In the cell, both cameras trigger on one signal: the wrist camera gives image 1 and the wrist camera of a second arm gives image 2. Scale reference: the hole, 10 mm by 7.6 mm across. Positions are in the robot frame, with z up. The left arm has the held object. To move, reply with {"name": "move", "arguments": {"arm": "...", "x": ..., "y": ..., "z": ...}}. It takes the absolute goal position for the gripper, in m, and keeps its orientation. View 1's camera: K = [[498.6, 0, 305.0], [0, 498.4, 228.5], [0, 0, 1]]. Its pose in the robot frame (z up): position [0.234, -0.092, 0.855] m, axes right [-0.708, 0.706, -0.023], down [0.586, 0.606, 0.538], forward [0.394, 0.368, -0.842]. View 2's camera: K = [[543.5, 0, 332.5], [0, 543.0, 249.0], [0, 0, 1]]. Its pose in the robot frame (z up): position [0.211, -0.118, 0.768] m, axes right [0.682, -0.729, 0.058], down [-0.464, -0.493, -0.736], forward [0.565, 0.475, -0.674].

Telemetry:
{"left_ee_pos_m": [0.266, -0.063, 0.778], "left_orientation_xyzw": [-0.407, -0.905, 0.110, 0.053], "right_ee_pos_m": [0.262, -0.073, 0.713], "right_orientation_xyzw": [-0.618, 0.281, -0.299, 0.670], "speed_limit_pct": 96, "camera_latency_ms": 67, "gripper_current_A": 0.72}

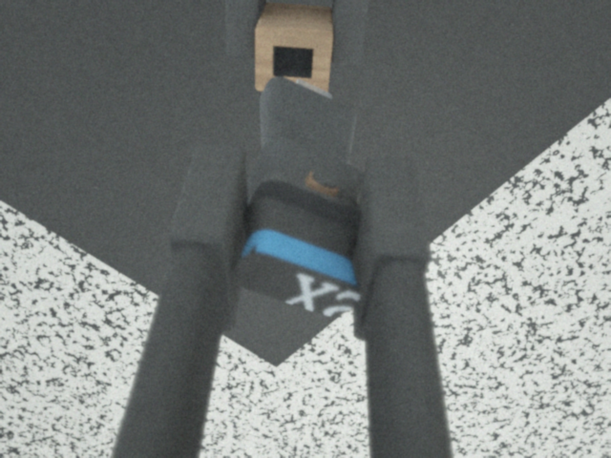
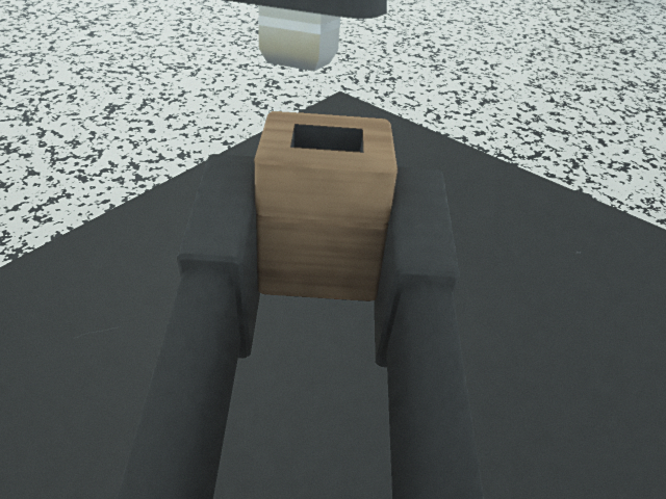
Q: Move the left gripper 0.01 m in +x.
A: {"name": "move", "arguments": {"arm": "left", "x": 0.276, "y": -0.063, "z": 0.778}}
